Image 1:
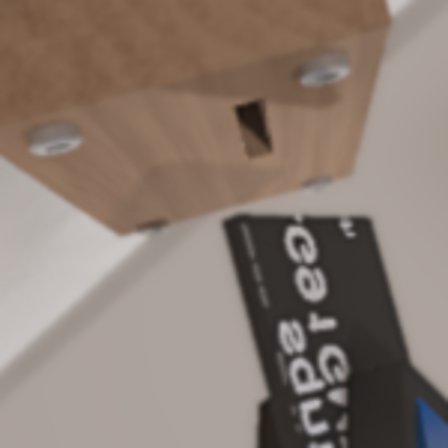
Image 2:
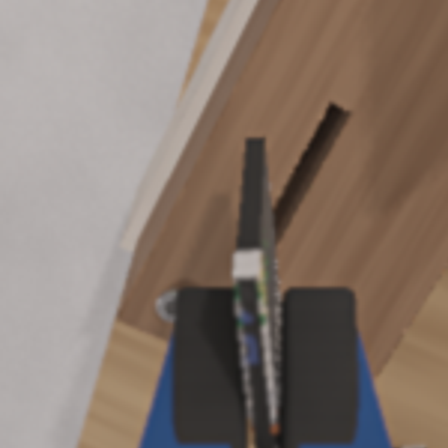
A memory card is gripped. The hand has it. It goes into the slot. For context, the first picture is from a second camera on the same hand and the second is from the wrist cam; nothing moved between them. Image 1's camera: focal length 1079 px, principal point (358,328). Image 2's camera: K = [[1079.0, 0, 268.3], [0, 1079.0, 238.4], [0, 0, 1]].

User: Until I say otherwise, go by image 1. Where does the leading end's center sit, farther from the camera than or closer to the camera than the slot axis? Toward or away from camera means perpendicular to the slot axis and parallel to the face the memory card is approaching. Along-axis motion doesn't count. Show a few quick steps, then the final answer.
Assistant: Image 1: leading end at (302,217), slot at (255,133)
Image 2: leading end at (265,239), slot at (291,197)
Let g be the gap along the axis, d the offset away from image 1's camera, and s the offset to the right in image 1
s ≈ 2.3 mm
In image 1 it looks 8.7 mm out along the axis: 0.98 g + 0.21 d = 8.7
In image 2 it looks 4.3 mm out along the axis: 0.36 g - 0.81 d - 0.47 s = 4.3
Solving: g = 9.4 mm, d = -2.5 mm
Final answer: Closer
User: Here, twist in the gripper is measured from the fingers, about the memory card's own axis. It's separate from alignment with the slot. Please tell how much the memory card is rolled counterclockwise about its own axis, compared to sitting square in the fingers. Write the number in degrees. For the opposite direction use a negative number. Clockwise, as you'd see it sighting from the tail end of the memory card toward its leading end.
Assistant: +5
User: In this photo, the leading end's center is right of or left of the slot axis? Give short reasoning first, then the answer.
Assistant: Leading end at (302,217), slot at (255,133)
Gap along the axis ≈ 9.5 mm
Pushed straight in, it lands at (276,121)
Its miss has a component of 23.6 px right
Scale that way ≈ 10.4 px/mm
Offset = 23.6 / 10.4 = 2.3 mm
Final answer: Right
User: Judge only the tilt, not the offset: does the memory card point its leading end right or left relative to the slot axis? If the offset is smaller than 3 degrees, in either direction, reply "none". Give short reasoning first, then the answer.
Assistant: Leading end at (302,217)
10 mm back along its center line: (330,318)
If it were straight, that would be at (330,318)
The difference has a component of 0.1 px right
At about 10.58 px/mm, that's 0.1 / 10.58 = 0.0 mm
Its tail end leans asin(0.0 / 10) = 0° that way
Final answer: none
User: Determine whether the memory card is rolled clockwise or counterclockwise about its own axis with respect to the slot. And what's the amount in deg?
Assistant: 32 degrees counterclockwise
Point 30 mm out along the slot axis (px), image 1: (336,430)
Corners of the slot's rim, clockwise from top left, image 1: (233,106), (264,98), (272,154), (248,160)
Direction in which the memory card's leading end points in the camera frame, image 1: [-0.27, -0.96, 0.06]
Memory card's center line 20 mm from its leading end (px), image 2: (262,329)
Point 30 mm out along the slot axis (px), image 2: (300,312)
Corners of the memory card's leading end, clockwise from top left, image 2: (245,137), (265,135), (284,332), (265,334)
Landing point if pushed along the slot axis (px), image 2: (265,208)
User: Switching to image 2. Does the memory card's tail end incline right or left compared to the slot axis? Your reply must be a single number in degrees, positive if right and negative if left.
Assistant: -1
